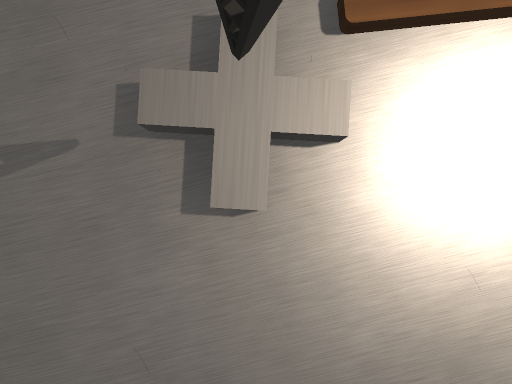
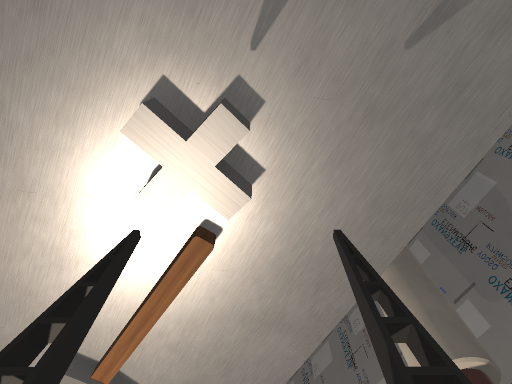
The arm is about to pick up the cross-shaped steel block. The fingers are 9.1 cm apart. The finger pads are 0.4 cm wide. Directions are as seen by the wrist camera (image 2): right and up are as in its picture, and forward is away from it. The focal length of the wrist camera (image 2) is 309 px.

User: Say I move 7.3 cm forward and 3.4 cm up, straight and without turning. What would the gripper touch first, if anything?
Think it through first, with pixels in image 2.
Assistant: Path of the gripper's tip: (236, 233) to (243, 171)
Height above the table: 12.5 cm to 4.4 cm
Nothing is in the way.
Answer: Nothing
